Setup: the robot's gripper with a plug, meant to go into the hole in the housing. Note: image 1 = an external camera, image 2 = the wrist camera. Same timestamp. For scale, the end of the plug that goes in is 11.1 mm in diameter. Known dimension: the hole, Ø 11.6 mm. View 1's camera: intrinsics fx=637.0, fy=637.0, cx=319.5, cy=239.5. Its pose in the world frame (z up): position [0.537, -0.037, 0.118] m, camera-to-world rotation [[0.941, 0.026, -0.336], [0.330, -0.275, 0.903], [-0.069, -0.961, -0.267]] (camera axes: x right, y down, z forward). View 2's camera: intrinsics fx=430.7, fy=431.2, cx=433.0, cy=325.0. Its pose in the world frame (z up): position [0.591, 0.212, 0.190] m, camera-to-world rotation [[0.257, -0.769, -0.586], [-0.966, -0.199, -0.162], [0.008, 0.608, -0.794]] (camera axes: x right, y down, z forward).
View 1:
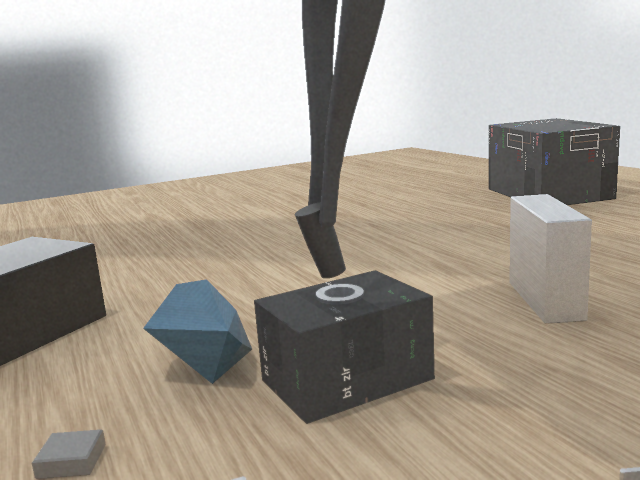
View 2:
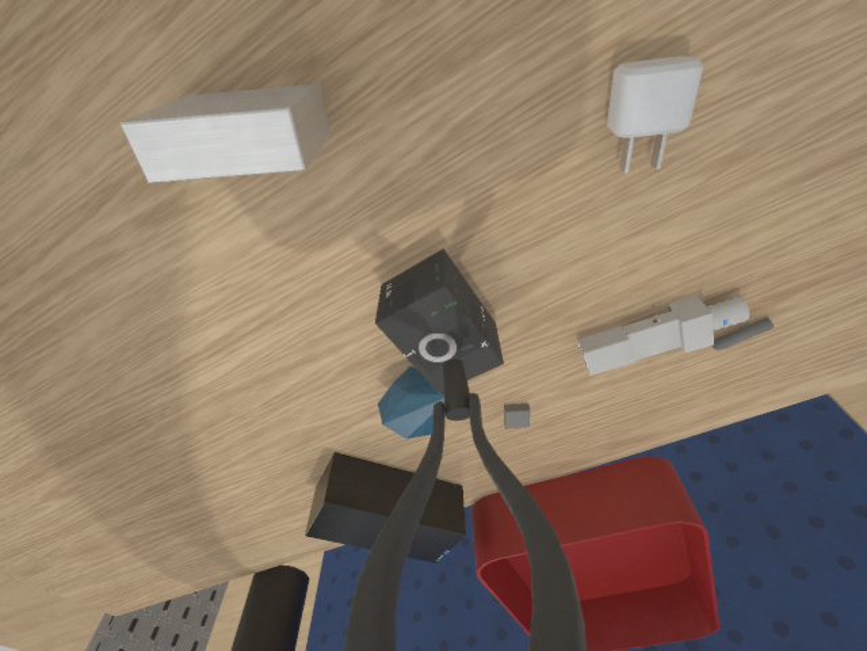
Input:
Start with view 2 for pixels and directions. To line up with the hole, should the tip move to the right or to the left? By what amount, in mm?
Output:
Left, 6.7 mm
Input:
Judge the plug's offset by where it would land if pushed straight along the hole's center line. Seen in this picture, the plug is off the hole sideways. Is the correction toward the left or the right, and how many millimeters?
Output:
Toward the left, 6.7 mm
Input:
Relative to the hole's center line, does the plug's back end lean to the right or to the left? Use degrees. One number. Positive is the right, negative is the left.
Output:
4
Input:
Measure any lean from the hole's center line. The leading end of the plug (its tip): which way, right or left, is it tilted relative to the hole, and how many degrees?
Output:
Left, 4°
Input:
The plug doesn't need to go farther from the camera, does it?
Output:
No, it doesn't.
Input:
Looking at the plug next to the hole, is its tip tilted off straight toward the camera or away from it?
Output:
Its tip is tilted off toward the camera.
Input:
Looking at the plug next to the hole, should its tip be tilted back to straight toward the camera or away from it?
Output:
Its tip should be tilted back away from the camera.
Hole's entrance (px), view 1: [339, 292]
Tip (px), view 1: [333, 272]
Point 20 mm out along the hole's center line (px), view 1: [336, 240]
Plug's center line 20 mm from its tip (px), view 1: [315, 222]
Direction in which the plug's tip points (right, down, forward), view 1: [0.33, 0.89, 0.31]
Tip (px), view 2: [452, 364]
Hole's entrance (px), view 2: [437, 348]
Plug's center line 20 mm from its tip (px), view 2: [458, 404]
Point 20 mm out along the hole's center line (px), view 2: [438, 377]
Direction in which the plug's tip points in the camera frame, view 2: [-0.08, -0.79, 0.61]
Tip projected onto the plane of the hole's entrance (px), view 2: [452, 350]
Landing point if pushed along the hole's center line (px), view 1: [335, 298]
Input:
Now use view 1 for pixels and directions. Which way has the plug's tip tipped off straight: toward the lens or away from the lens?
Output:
Away from the lens, by 3°.
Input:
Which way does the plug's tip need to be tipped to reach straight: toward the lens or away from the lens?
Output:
Toward the lens, by 3°.
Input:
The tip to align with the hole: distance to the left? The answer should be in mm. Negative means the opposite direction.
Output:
-1.8
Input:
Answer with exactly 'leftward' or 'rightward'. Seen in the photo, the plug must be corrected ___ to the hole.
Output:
rightward
